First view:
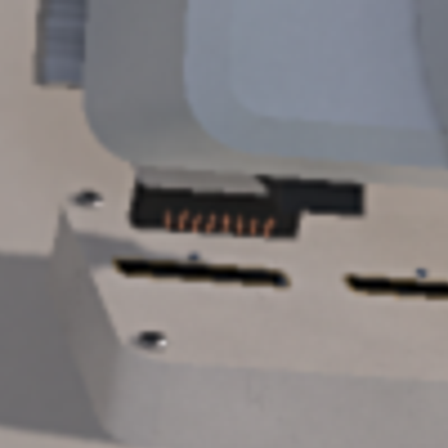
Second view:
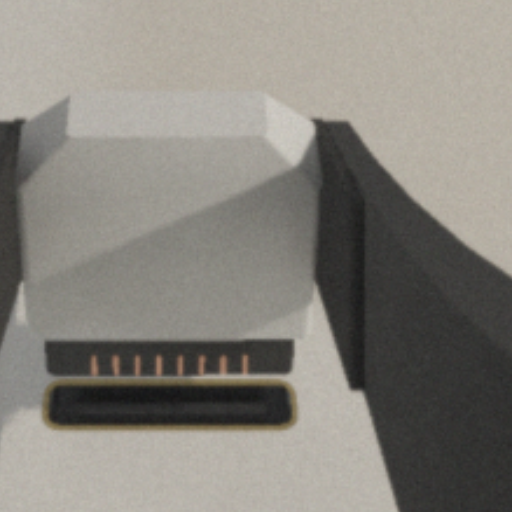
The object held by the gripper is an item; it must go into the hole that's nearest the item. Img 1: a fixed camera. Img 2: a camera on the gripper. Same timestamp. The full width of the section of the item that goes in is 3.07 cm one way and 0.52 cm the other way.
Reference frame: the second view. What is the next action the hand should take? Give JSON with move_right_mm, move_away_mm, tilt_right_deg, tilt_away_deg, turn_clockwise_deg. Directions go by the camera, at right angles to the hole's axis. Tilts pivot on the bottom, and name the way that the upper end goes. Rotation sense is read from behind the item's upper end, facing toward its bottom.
{"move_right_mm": 0.0, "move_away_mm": 0.1, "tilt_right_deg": 0, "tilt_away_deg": 0, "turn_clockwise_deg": 0}

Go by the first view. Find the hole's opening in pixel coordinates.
[202, 272]

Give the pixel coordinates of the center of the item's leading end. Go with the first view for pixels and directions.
[212, 228]

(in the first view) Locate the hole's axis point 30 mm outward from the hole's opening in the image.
[235, 123]

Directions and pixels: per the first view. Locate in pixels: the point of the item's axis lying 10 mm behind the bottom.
[222, 179]

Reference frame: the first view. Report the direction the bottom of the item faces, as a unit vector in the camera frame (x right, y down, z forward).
[-0.13, 0.92, 0.38]

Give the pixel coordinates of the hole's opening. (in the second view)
[169, 404]

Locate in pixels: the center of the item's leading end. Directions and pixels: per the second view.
[169, 358]

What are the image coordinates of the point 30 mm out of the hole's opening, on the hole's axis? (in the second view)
[170, 239]

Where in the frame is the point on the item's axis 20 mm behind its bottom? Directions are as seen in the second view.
[168, 246]

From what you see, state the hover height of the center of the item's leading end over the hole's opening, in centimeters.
0.9

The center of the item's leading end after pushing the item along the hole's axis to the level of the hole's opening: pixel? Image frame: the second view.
[169, 405]

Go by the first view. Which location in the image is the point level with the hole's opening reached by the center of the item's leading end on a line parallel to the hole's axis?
[202, 273]
